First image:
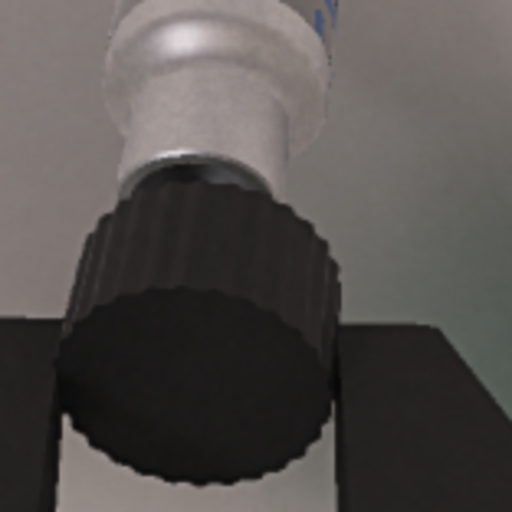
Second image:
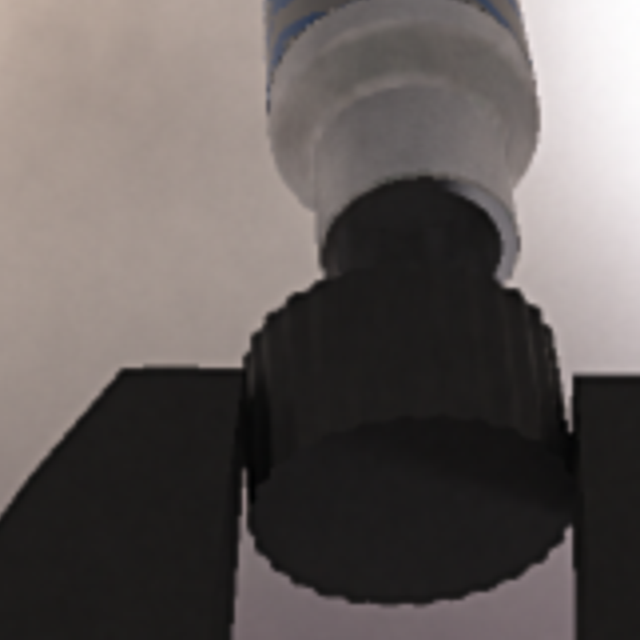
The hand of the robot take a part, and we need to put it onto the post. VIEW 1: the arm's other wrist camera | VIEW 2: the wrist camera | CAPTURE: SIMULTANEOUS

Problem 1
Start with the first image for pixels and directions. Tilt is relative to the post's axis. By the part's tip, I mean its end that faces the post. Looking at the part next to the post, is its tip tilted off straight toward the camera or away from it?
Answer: Its tip is tilted off away from the camera.

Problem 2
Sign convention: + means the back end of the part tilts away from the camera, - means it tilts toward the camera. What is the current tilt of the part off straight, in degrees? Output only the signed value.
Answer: -8

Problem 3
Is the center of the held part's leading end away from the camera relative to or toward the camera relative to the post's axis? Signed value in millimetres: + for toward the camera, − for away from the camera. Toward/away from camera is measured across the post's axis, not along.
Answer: 2.0

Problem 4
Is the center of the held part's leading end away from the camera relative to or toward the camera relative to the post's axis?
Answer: Toward
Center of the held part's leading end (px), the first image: x=209, y=284
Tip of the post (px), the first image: x=197, y=211
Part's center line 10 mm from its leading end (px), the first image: x=194, y=373
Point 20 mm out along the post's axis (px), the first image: x=167, y=407
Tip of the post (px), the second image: x=419, y=254
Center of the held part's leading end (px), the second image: x=399, y=366
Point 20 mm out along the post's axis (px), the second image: x=444, y=464
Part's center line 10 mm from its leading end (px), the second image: x=411, y=491
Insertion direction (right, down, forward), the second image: [-0.07, -0.51, 0.86]
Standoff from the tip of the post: 9.1 mm
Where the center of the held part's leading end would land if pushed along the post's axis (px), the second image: x=390, y=275
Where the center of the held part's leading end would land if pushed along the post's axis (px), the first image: x=221, y=198
